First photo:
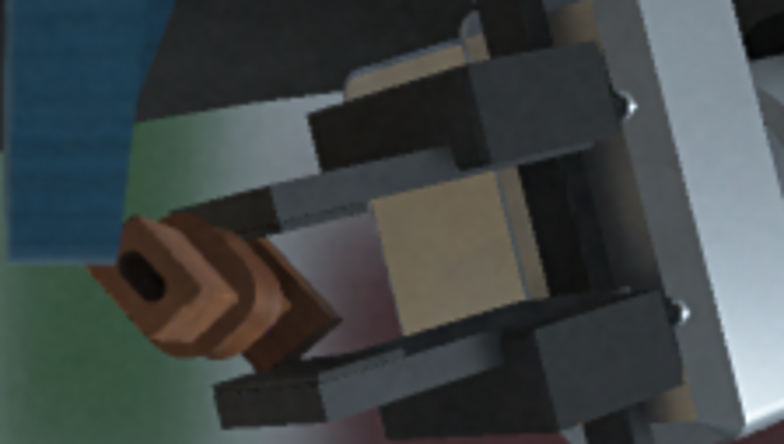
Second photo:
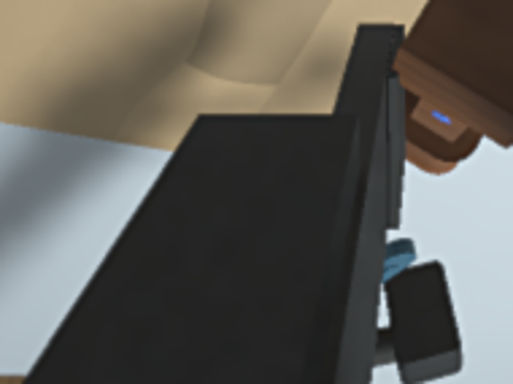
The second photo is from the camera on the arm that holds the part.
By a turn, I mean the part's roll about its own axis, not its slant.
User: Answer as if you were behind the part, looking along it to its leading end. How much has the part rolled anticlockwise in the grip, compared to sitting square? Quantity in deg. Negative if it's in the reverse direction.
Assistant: -29
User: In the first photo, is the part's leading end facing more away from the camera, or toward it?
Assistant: Toward
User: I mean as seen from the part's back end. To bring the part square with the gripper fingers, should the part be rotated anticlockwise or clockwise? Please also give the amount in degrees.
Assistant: Anticlockwise, 29°
